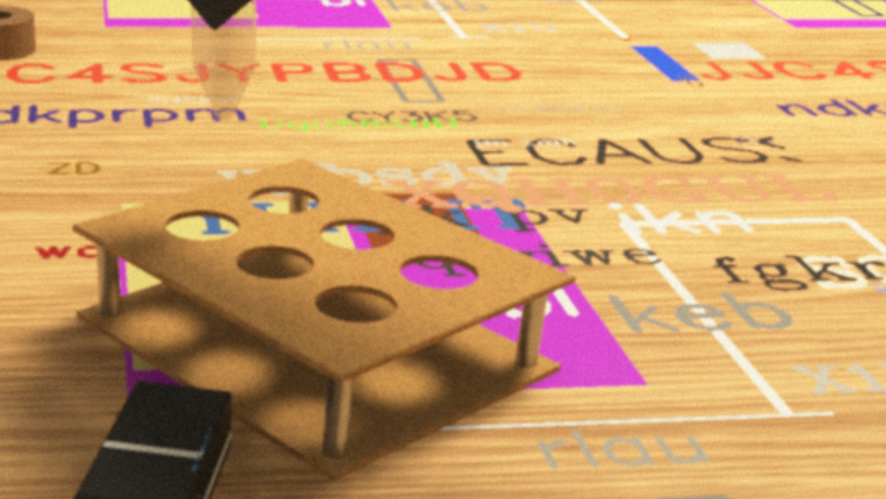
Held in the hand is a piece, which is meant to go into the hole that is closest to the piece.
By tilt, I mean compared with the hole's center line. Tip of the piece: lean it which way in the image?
Left

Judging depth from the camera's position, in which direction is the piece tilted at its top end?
Toward the camera's position

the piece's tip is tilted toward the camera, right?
no

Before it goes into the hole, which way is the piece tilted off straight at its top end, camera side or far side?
Camera side

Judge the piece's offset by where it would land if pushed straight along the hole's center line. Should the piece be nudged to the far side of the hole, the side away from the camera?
No

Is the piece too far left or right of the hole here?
right

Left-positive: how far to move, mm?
4.8 mm
